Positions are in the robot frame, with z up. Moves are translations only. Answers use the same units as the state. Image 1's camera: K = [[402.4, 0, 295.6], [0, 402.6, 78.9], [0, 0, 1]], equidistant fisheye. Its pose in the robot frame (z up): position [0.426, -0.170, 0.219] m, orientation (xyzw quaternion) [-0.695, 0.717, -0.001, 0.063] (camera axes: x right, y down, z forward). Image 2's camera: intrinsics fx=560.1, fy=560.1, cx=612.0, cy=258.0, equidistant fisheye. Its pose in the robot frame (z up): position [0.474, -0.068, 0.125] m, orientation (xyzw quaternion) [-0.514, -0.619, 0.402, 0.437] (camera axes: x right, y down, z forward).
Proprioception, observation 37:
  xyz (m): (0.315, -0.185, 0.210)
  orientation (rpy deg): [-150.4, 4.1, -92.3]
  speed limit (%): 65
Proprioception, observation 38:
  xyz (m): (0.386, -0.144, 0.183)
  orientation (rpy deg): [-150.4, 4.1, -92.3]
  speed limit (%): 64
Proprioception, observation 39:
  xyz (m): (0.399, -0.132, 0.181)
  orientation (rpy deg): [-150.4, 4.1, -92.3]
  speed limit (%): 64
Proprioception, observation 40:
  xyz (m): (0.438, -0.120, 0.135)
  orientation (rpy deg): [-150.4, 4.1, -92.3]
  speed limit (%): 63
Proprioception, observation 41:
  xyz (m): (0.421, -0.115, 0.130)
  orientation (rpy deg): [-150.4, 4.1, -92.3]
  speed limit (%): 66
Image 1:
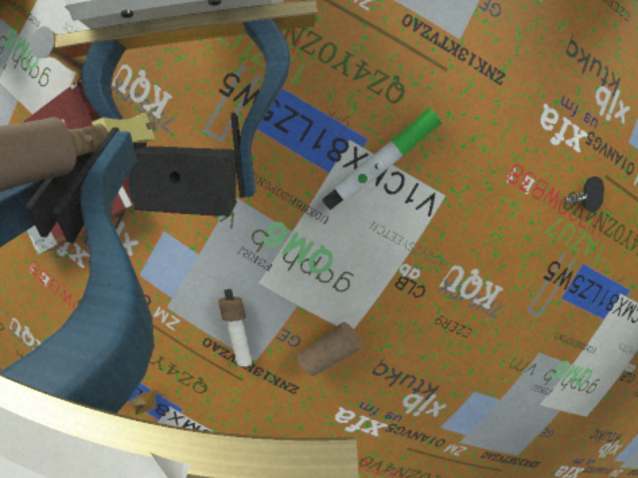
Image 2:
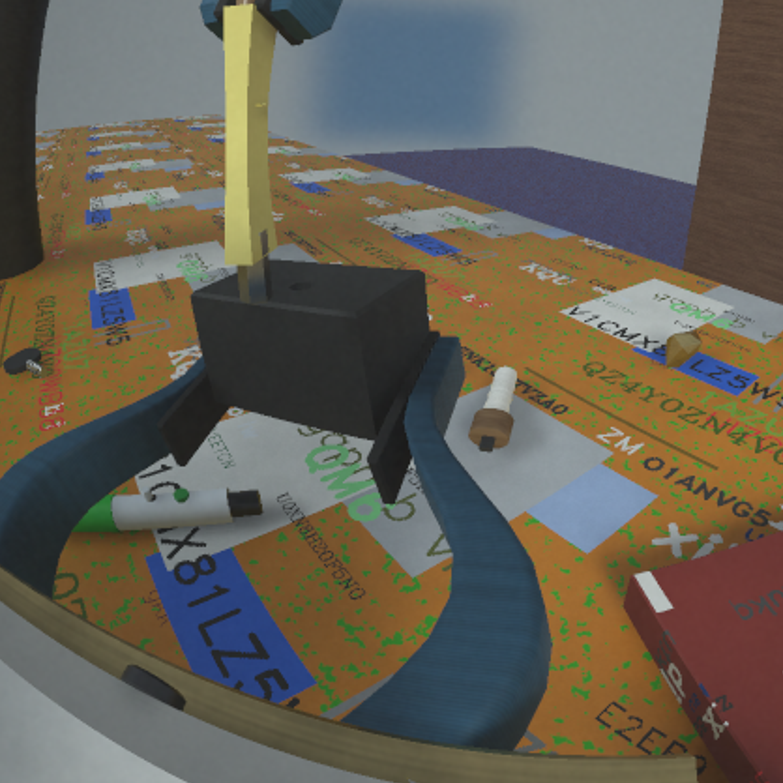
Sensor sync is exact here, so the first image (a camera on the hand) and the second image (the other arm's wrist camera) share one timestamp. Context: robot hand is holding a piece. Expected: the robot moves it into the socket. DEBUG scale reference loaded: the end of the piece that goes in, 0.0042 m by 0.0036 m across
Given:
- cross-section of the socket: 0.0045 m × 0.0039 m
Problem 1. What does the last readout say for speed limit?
66%
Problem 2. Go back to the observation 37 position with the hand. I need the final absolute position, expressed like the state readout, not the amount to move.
(0.315, -0.185, 0.210)
